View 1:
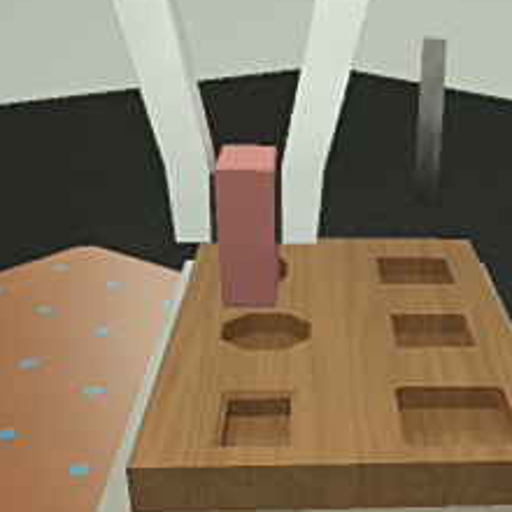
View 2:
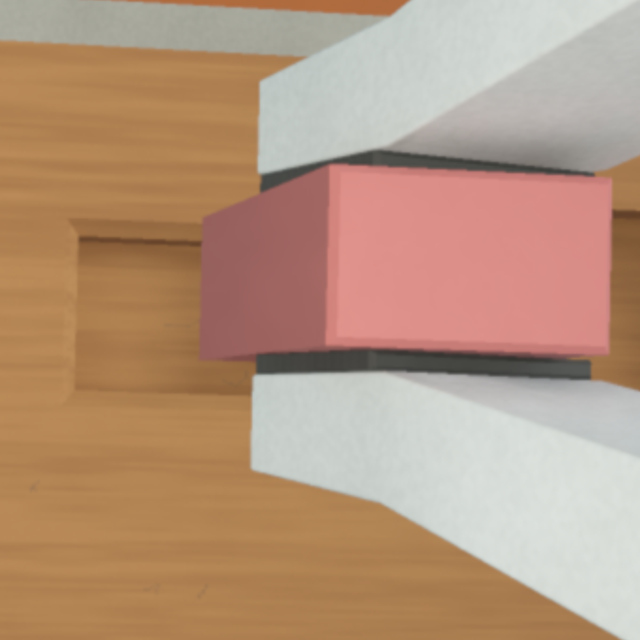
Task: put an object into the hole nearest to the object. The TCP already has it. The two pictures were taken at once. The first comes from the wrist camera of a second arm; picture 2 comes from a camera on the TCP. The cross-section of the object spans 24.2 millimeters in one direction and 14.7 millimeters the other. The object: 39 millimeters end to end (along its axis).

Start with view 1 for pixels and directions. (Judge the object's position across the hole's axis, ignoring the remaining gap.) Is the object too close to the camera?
No.
